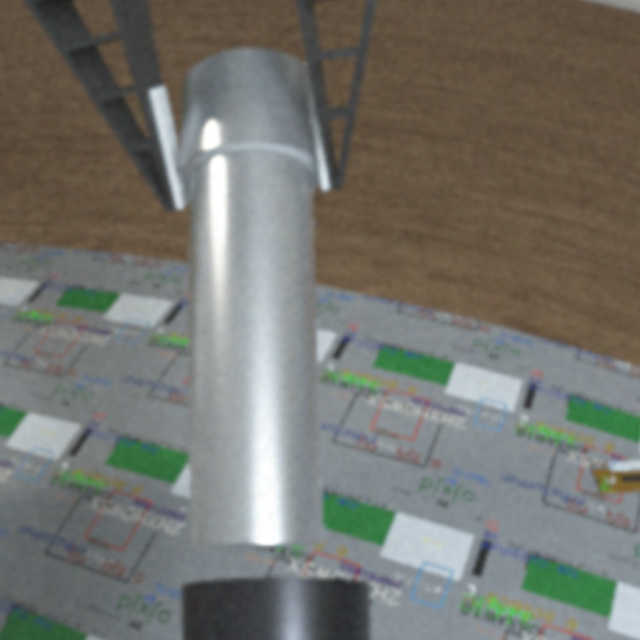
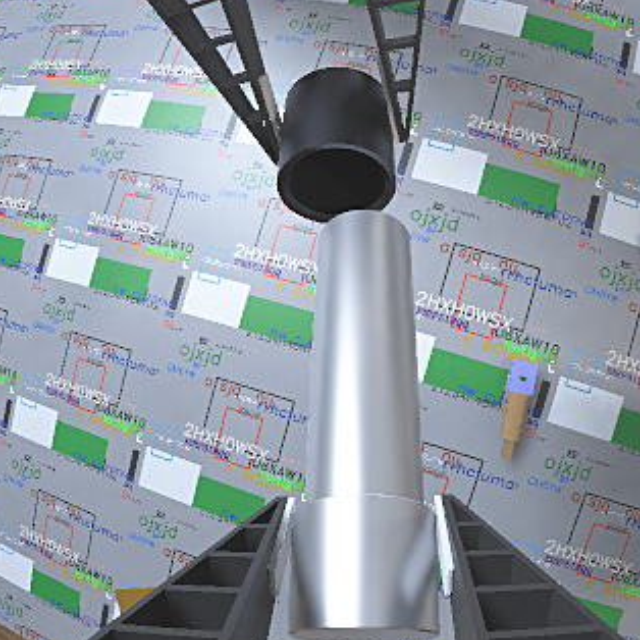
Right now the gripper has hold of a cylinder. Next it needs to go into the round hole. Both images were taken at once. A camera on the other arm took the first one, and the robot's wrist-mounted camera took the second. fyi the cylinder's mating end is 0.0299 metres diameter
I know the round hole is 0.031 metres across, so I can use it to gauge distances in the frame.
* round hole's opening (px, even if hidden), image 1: (275, 585)
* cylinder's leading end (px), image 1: (257, 545)
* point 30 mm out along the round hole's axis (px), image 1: (274, 440)
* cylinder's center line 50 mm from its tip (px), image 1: (252, 332)
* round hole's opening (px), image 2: (336, 186)
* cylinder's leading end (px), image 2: (364, 242)
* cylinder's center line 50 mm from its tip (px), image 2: (364, 372)
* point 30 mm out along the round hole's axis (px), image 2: (335, 262)
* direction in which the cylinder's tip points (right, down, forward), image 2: [0.01, -0.89, 0.46]
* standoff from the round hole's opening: 10.6 mm
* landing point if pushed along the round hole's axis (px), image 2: (363, 218)
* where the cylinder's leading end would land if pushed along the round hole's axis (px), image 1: (257, 591)
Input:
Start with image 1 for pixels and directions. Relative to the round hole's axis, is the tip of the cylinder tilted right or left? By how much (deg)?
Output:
right, 0.7°
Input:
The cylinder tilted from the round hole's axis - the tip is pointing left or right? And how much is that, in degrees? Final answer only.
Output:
right, 0.7°
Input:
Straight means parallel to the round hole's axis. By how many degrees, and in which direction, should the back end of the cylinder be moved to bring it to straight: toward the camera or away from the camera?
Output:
5.8°, away from the camera
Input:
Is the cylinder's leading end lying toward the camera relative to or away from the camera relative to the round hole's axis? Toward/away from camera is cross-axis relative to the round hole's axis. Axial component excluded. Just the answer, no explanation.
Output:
away
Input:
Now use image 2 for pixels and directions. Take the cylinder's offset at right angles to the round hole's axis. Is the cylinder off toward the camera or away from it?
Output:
away
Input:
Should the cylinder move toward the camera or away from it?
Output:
toward
